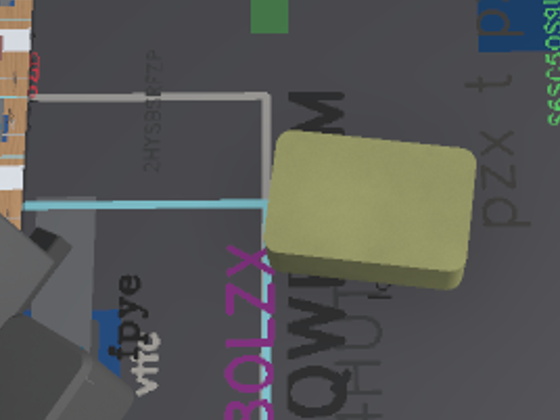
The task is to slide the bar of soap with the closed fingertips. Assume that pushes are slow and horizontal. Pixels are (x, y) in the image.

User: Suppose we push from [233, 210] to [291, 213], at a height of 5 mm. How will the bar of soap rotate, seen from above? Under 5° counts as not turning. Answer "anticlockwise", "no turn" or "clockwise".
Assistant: no turn

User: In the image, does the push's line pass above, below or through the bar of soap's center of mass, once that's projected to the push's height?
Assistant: Through it

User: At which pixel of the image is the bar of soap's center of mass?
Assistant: [370, 210]

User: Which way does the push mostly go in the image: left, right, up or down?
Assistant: right
